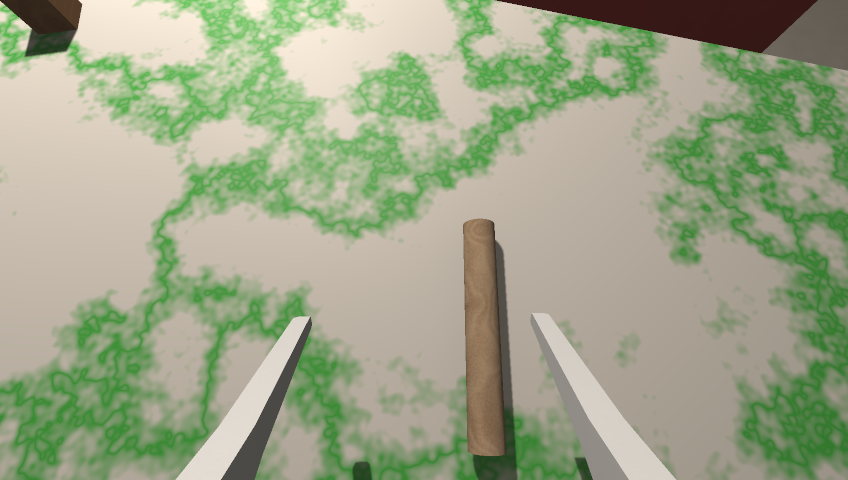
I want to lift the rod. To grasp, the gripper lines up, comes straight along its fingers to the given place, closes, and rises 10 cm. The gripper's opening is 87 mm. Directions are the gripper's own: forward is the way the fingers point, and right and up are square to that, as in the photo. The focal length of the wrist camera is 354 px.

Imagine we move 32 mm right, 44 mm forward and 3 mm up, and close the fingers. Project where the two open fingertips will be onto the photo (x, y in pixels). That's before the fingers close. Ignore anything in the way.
(397, 259) and (568, 257)

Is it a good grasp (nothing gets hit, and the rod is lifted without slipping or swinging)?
No.
